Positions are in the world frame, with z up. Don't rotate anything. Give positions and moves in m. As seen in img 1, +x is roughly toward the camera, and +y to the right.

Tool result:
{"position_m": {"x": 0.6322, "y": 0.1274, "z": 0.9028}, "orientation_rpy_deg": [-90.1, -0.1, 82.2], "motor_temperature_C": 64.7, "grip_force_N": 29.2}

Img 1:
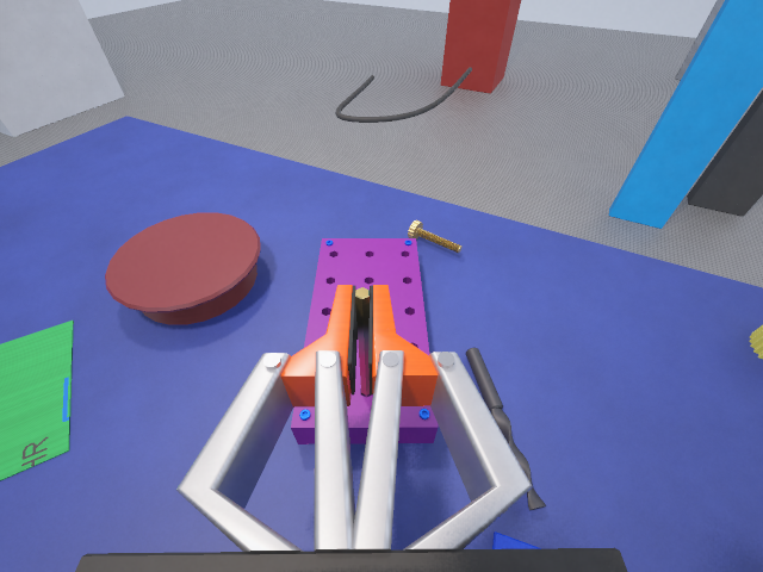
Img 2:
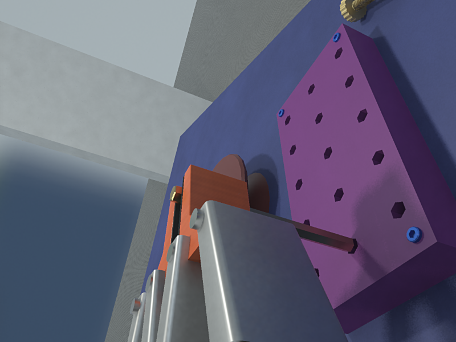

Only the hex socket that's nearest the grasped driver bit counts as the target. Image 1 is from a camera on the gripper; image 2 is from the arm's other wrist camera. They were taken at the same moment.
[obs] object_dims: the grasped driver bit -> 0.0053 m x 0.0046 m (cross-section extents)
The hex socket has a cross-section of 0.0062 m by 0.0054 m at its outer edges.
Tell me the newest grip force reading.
29.2 N
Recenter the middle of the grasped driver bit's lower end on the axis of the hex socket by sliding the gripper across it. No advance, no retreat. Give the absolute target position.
{"x": 0.6322, "y": 0.1274, "z": 0.9028}
